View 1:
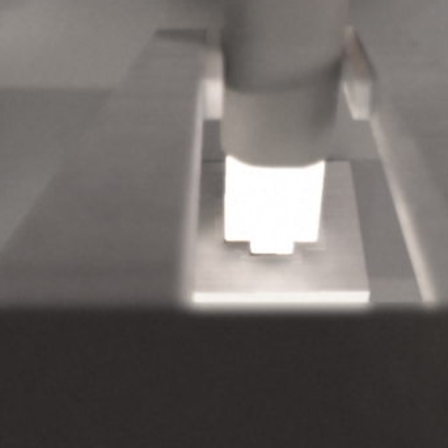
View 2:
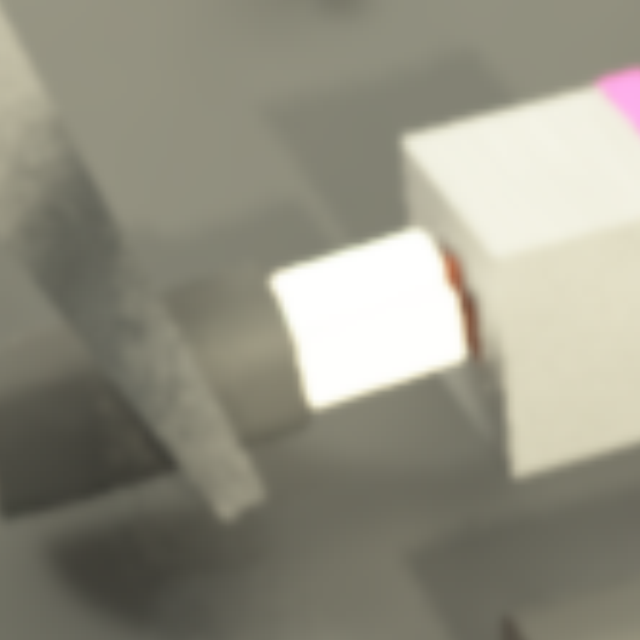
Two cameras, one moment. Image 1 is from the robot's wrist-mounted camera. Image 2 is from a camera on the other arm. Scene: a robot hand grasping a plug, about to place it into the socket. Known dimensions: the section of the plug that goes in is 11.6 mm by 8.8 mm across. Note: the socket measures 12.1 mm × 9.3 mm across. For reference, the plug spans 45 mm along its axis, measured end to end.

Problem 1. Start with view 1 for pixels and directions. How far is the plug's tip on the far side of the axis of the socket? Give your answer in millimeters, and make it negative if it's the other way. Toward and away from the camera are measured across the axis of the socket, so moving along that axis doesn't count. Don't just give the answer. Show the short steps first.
View 1: tip at [270, 223], socket at [269, 223]
View 2: tip at [438, 294], socket at [456, 306]
Let g be the gap along the axis, d the offset away from view 1's camera, and s the offset to the right in view 1
s ≈ 0.1 mm
In view 1 it looks -0.1 mm out along the axis: 0.68 g + 0.73 d = -0.1
In view 2 it looks 1.4 mm out along the axis: 0.96 g + 0.16 d + 0.21 s = 1.4
Solving: g = 1.7 mm, d = -1.7 mm
So: -1.7

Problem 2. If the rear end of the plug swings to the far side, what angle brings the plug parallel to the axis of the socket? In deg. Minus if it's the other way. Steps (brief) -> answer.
If it were straight, the plug would be seen about 43° from end-on
It's seen about 47° from end-on
Its rear end leans 47 - 43 = 4° to the far side, so its tip points to the near side
So: -4

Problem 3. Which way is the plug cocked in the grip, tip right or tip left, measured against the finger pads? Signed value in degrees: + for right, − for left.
-2

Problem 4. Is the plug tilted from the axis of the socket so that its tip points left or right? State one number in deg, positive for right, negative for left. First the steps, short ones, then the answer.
Tip at [270, 223]
30 mm back along its center line: [282, 32]
If it were straight, that would be at [277, 42]
The difference has a component of 4.6 px right
At about 8.71 px/mm, that's 4.6 / 8.71 = 0.5 mm
Its rear end leans asin(0.5 / 30) = 1° that way, so its tip points left
So: -1
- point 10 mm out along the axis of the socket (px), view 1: [271, 168]
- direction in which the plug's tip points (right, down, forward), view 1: [-0.03, 0.82, 0.57]
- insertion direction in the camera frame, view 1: [0.00, 0.78, 0.63]
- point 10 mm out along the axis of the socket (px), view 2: [355, 333]
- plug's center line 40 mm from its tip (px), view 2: [25, 427]
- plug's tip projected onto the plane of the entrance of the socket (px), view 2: [455, 290]
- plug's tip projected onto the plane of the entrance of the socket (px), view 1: [269, 232]

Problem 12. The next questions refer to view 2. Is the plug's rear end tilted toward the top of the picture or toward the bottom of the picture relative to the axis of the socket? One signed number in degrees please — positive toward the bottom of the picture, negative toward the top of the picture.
3

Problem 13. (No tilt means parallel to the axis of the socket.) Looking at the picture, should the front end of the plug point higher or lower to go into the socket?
lower
